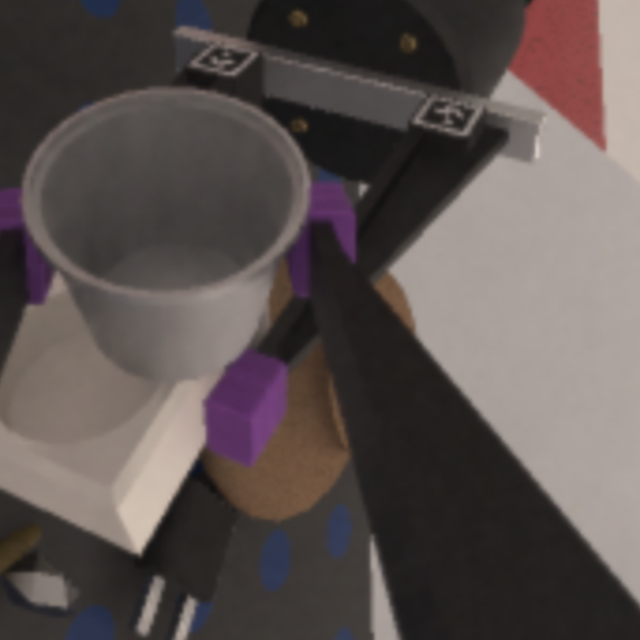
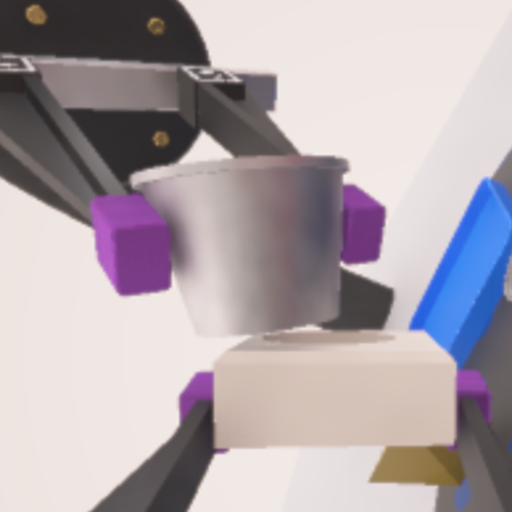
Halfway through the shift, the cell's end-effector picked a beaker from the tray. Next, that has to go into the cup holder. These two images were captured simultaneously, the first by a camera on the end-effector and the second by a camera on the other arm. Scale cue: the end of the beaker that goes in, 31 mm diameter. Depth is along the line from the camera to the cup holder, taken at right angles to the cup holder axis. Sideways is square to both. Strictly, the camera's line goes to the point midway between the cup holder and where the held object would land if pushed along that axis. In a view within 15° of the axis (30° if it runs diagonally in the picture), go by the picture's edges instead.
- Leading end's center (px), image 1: (175, 307)
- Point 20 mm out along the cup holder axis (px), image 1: (49, 291)
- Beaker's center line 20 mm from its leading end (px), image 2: (254, 233)
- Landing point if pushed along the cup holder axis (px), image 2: (269, 342)
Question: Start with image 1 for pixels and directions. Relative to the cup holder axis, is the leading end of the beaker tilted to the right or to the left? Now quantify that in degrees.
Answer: 7.5° left
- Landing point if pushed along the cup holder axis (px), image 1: (179, 321)
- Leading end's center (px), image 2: (269, 323)
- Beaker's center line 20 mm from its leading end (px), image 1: (171, 235)
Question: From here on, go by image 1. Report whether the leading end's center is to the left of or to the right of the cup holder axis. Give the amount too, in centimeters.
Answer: 1.90 cm right
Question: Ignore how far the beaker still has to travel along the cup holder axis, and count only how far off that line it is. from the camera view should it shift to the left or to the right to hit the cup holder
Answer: to the left
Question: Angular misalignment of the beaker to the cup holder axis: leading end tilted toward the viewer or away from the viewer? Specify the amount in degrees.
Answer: 3.6° away
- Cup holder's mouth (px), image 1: (79, 359)
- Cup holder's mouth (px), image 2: (330, 337)
